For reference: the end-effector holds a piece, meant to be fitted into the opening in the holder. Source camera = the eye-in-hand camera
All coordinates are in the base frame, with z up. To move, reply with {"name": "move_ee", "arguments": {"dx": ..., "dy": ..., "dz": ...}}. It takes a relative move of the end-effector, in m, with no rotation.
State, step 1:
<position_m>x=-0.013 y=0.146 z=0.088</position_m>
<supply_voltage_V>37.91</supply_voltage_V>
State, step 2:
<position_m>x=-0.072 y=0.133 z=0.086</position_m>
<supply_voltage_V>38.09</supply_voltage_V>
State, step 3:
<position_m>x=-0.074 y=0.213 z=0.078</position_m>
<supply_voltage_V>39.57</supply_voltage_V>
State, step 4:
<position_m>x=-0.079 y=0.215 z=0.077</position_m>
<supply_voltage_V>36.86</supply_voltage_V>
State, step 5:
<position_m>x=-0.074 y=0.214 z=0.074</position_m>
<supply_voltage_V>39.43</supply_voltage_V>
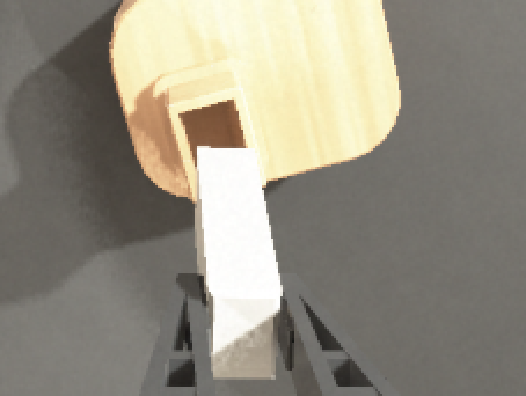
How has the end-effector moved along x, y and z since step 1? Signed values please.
x=-0.061 y=0.068 z=-0.014

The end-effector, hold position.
{"name": "move_ee", "arguments": {"dx": 0.000, "dy": 0.000, "dz": 0.000}}
